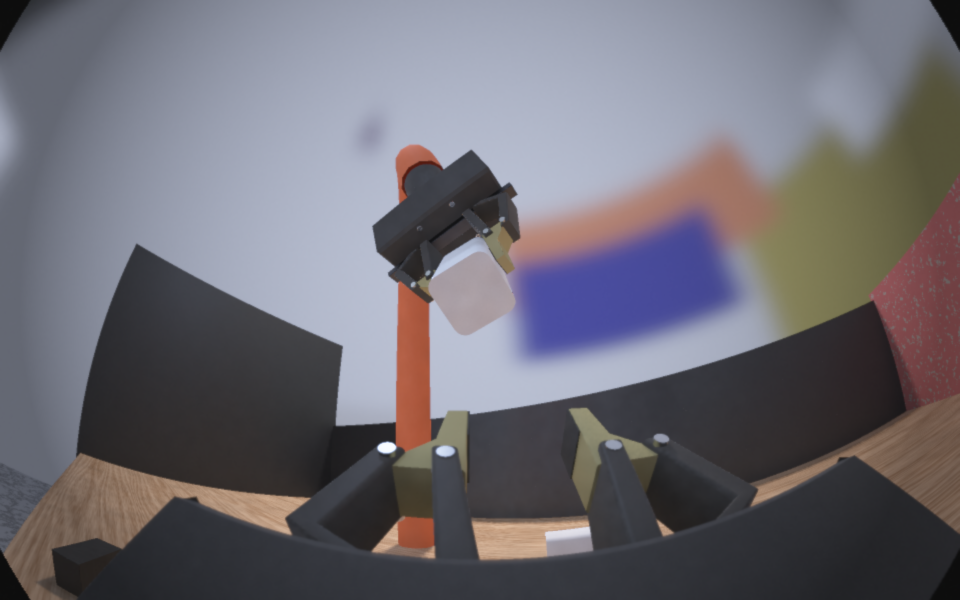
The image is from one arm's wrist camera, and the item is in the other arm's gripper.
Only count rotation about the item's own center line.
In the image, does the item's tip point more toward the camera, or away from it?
Toward

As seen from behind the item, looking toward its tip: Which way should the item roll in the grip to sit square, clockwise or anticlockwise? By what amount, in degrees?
4° clockwise
